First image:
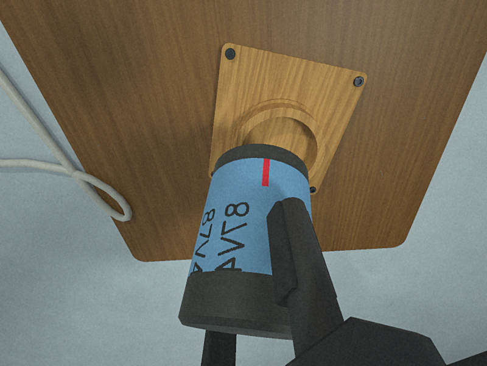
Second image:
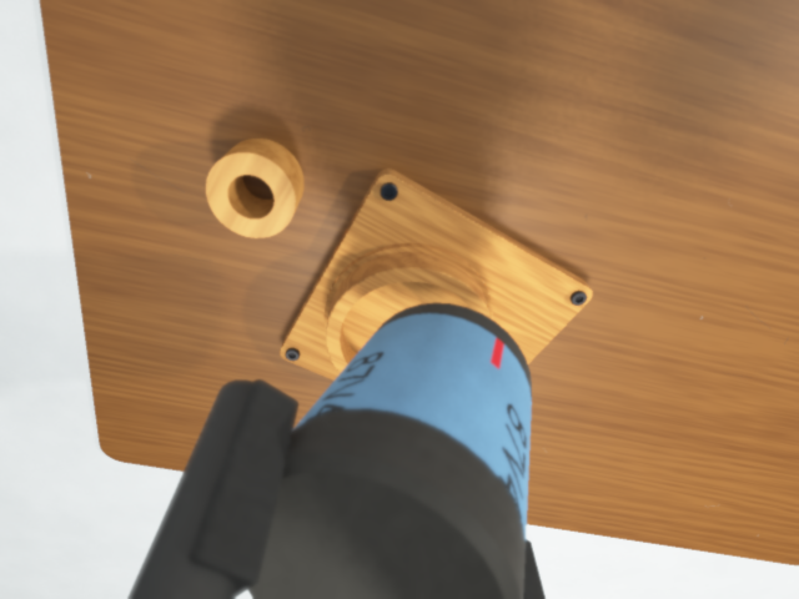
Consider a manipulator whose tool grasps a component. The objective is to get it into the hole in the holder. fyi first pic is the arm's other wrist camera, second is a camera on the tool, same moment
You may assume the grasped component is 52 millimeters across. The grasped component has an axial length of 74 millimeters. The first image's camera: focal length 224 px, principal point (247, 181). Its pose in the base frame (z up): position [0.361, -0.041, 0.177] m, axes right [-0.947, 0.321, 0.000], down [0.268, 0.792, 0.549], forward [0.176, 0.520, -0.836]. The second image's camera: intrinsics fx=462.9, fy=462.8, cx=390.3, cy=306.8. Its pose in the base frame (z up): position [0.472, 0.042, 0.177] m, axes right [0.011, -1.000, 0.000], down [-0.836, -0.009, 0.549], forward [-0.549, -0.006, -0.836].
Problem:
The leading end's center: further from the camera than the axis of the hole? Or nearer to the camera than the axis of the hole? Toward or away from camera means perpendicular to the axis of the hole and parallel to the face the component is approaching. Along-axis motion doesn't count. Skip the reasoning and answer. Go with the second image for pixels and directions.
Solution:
nearer
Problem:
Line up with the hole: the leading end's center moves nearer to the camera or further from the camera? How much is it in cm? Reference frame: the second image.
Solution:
1.11 cm further
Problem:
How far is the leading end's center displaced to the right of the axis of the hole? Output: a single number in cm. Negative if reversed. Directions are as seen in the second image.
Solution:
1.08
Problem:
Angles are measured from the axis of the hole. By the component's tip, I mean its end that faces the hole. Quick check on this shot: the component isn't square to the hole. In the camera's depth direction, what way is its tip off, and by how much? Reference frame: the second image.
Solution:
Away from the camera, 15°
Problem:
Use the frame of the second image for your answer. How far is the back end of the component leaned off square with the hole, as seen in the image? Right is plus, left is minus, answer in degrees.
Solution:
-16°
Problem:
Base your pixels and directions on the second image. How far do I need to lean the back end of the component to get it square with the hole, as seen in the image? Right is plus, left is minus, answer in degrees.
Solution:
16°
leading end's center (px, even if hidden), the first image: (260, 174)
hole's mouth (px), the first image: (278, 154)
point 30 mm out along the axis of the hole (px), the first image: (284, 177)
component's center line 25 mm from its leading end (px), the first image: (257, 214)
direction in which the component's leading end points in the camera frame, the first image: [0.10, -0.80, 0.59]
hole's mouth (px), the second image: (409, 342)
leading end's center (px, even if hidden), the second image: (444, 379)
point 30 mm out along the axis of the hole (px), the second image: (412, 397)
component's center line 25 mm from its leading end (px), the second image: (426, 425)
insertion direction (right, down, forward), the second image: [0.00, -0.55, 0.84]
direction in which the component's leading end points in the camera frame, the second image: [0.29, -0.34, 0.89]
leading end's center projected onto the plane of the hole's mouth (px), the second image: (435, 316)
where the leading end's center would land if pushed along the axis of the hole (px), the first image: (258, 148)
